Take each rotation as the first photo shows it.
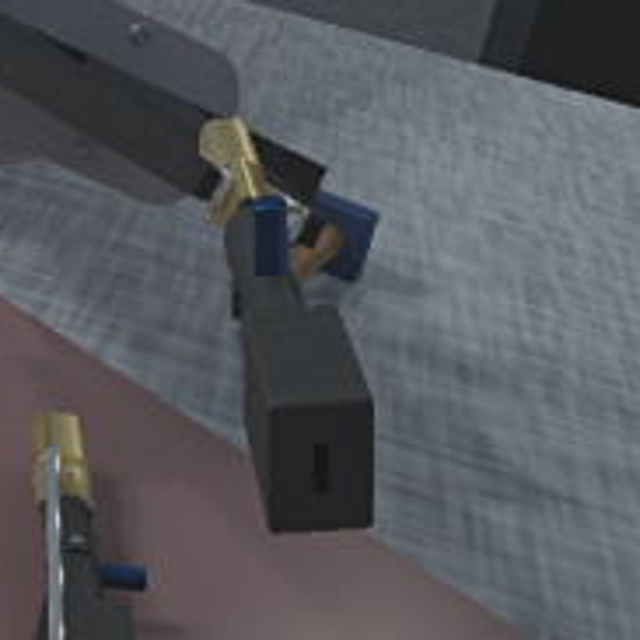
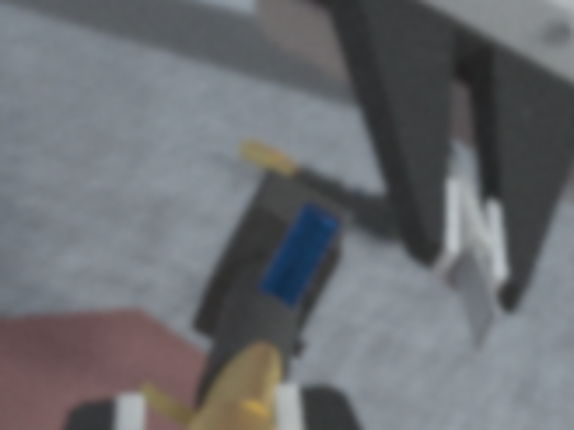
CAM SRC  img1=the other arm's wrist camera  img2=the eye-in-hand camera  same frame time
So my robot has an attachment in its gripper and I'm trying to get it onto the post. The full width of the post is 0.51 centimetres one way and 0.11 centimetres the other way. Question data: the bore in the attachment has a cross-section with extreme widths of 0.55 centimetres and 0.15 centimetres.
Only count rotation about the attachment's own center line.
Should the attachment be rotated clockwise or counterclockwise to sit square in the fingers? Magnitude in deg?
31° clockwise
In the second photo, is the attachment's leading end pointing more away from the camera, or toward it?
Away
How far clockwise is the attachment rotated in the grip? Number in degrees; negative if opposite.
-31
